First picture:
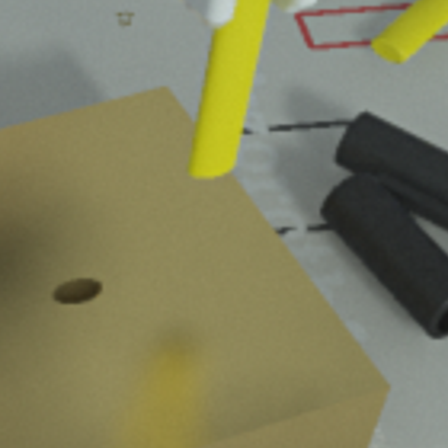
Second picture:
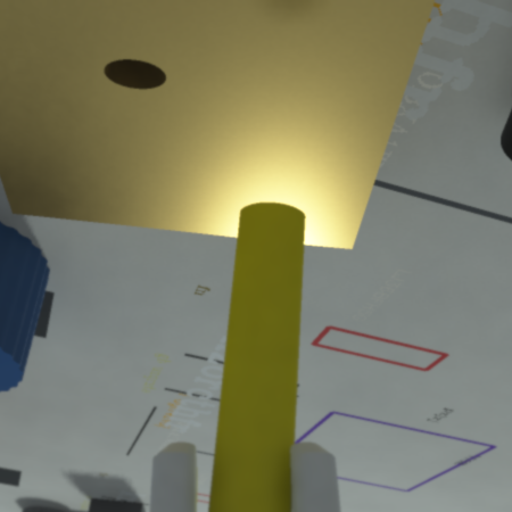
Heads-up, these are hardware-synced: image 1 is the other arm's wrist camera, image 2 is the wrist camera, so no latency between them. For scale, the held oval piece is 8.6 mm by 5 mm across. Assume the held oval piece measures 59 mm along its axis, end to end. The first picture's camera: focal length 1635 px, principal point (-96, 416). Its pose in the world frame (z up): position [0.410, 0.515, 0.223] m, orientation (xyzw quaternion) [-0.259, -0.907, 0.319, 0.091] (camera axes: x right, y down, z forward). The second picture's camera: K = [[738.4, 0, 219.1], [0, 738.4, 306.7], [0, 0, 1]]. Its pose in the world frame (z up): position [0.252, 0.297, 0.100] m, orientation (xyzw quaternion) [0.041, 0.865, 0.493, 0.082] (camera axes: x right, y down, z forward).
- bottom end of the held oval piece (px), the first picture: (210, 168)
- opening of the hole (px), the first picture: (77, 291)
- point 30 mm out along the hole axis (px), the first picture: (93, 160)
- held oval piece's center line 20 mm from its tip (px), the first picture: (230, 71)
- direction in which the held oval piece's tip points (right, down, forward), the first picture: [0.00, 0.63, 0.78]
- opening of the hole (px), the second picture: (135, 74)
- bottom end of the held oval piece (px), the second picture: (272, 211)
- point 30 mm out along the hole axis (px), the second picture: (96, 243)
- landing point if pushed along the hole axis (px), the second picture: (282, 92)
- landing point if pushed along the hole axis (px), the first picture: (192, 261)
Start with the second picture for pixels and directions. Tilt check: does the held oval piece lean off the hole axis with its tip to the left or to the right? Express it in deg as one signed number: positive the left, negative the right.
0
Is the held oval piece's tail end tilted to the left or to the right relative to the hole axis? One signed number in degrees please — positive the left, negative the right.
0
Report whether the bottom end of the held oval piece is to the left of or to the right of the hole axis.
right
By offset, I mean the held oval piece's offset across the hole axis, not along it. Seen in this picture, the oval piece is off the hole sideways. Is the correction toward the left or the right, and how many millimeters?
Toward the left, 21.5 mm
